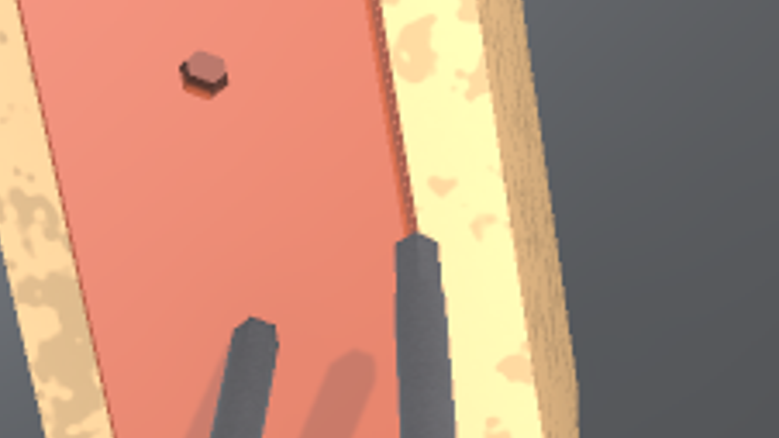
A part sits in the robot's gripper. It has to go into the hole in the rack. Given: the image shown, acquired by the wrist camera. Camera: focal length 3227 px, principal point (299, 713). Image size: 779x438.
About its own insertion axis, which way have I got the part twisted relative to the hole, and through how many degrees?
Clockwise, through 8 degrees.
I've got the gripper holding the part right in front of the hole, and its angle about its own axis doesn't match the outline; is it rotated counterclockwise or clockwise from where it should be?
It's rotated 8° clockwise from where it should be.
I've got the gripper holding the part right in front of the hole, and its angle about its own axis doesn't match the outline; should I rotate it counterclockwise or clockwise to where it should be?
Rotate it 8° counterclockwise.
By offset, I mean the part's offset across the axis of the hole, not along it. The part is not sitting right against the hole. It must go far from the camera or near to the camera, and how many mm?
Near to the camera, by 9.2 mm.
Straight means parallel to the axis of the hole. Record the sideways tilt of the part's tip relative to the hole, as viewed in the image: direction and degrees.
Left, 3°
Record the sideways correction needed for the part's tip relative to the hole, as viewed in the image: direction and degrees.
Right, 3°
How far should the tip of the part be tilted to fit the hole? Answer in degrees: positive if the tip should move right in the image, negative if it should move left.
+3°
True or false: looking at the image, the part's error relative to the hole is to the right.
True
